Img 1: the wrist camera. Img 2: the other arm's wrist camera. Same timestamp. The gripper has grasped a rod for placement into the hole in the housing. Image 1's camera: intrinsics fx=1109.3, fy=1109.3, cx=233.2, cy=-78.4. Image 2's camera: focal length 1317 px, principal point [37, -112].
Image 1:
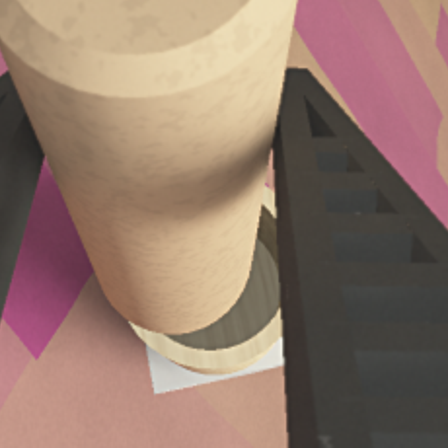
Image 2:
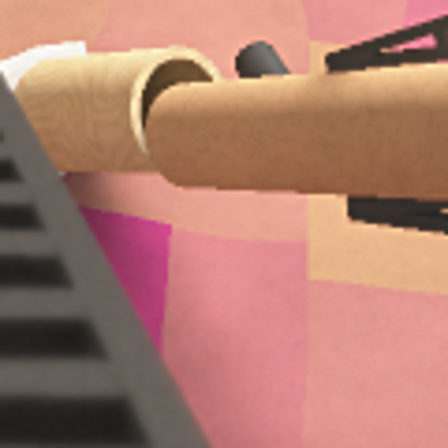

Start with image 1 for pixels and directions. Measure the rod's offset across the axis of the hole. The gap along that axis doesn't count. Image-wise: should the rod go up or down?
Down
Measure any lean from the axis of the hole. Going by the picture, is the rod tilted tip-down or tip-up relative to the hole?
tip-down
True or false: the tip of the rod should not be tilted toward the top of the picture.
False
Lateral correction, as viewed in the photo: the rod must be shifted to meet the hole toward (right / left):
Right
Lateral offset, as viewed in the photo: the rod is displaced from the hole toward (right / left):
Left
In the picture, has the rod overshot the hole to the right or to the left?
It has overshot to the left.
